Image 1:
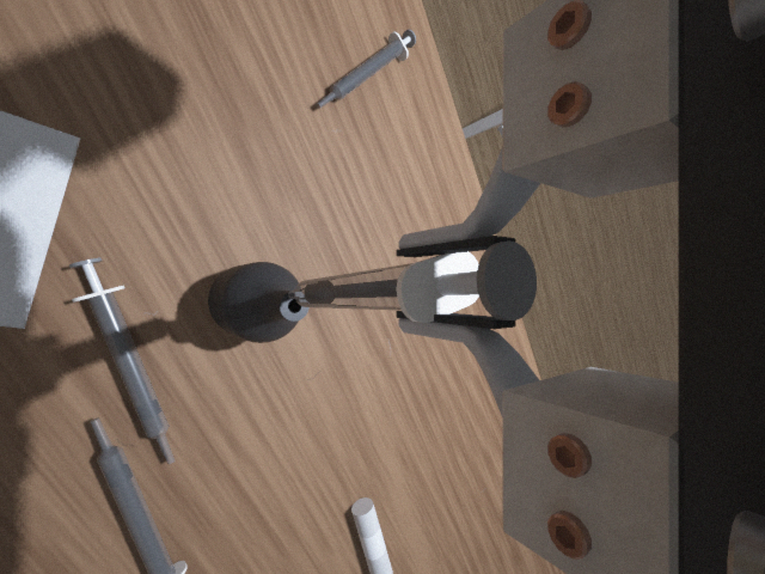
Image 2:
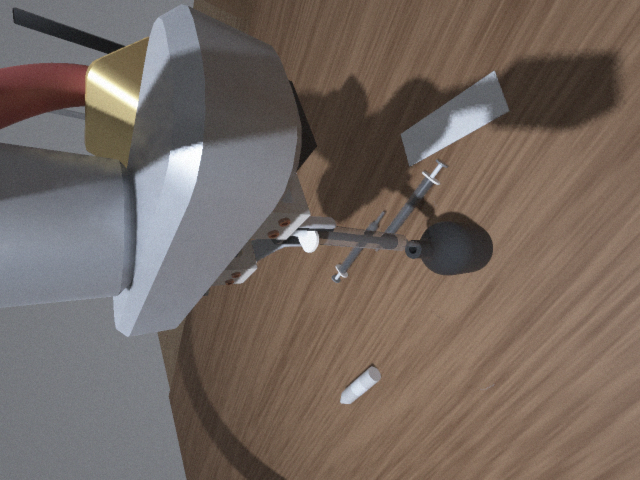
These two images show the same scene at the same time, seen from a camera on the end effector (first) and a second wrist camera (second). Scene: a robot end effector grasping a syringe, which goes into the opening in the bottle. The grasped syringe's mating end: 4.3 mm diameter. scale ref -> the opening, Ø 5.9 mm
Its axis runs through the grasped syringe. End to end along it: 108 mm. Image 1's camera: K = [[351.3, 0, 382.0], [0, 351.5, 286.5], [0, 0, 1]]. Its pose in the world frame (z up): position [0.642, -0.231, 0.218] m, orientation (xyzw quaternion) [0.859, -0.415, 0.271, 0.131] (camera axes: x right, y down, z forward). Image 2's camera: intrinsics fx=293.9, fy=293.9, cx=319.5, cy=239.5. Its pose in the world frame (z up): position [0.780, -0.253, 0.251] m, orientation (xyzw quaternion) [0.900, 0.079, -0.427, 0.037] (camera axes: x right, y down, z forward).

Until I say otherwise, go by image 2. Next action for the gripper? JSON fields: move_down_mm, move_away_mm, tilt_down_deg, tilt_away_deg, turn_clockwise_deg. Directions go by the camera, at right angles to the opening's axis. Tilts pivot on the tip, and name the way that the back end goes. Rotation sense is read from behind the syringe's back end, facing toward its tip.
{"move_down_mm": 3.2, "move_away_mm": 3.7, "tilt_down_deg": 4, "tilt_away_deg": 1, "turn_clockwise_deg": 0}
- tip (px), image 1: [292, 294]
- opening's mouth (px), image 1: [294, 306]
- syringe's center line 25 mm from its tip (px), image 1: [314, 293]
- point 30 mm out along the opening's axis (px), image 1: [327, 309]
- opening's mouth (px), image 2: [412, 249]
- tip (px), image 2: [417, 244]
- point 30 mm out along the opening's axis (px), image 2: [384, 250]
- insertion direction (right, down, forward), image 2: [0.77, 0.00, 0.63]
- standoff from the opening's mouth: 0.3 mm
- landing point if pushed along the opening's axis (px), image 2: [417, 244]
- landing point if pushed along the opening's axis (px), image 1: [291, 294]
